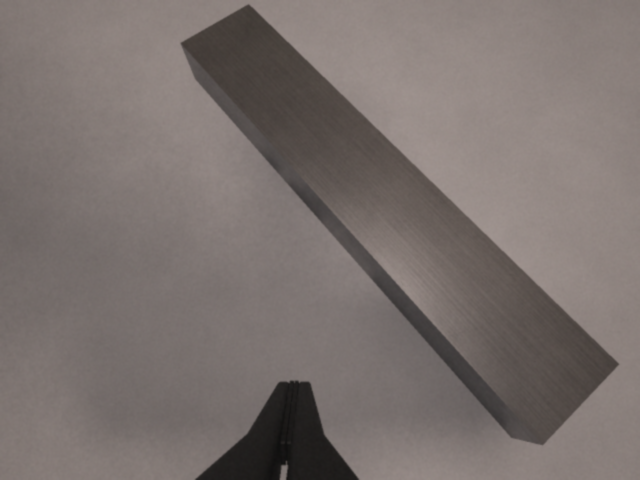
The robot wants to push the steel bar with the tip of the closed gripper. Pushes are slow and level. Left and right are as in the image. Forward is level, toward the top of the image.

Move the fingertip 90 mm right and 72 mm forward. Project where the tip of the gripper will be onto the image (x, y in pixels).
(523, 196)

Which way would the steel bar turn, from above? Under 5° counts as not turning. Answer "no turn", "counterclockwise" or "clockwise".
counterclockwise

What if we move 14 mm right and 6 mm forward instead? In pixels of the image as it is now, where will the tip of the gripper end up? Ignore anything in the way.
(336, 370)

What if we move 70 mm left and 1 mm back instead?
(86, 391)
